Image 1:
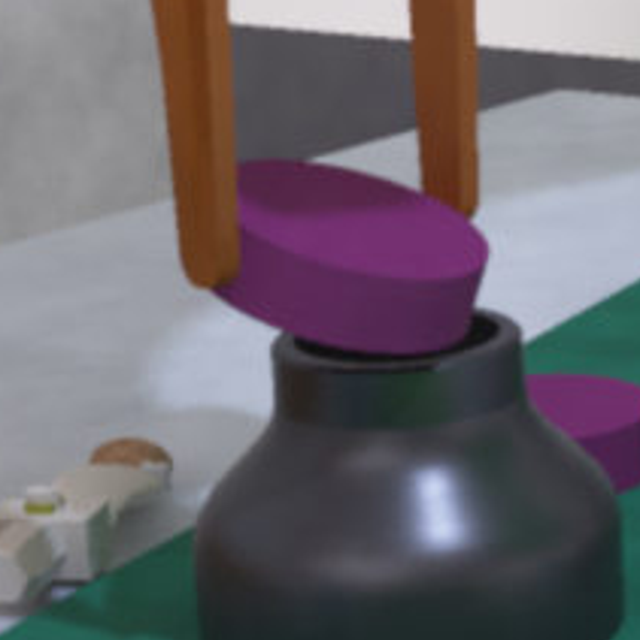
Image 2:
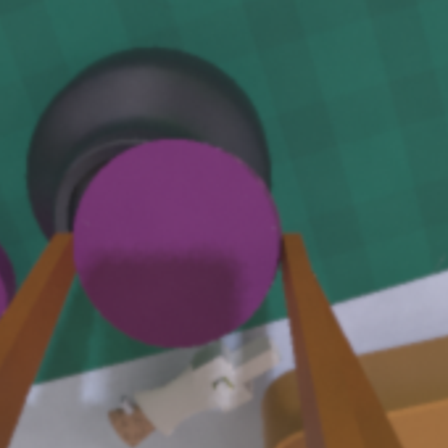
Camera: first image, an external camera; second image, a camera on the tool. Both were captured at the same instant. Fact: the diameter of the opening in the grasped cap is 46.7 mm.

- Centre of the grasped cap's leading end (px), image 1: [331, 290]
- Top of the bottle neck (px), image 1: [396, 334]
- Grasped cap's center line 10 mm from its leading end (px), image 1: [345, 238]
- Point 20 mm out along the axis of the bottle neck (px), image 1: [390, 226]
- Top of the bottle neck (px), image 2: [134, 221]
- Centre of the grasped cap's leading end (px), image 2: [184, 240]
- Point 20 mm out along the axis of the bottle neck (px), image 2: [125, 251]
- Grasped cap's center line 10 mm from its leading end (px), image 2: [176, 243]
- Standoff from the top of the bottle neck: 11.2 mm
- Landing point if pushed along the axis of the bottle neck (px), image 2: [186, 223]
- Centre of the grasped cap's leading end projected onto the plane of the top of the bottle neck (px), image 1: [335, 351]
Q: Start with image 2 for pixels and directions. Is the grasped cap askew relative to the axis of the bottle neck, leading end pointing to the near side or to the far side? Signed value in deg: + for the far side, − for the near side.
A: 15
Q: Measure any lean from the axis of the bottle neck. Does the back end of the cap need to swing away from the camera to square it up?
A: Yes
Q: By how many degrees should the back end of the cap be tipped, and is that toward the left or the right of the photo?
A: 12°, toward the right.
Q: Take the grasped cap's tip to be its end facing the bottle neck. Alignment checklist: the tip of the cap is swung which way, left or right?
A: right
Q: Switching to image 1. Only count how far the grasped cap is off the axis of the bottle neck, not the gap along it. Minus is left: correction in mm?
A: 11.0 mm
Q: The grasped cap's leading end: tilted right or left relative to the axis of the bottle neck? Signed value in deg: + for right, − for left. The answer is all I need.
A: -18
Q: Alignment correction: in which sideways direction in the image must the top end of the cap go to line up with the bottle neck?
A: Left
